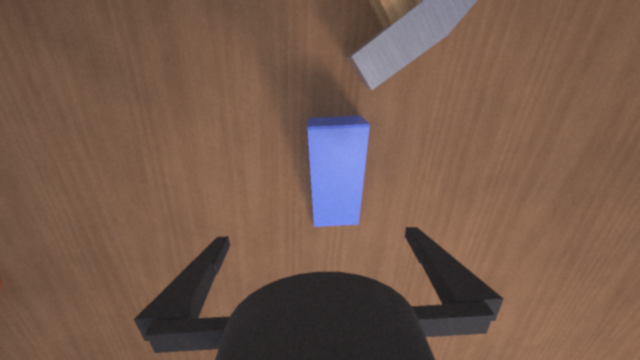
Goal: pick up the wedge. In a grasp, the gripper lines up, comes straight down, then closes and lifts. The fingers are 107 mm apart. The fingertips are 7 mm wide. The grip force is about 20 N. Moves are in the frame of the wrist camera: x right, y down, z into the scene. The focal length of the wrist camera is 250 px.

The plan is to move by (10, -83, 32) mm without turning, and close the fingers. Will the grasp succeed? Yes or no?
No

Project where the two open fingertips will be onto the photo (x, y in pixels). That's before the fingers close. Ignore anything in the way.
(259, 116) and (403, 110)
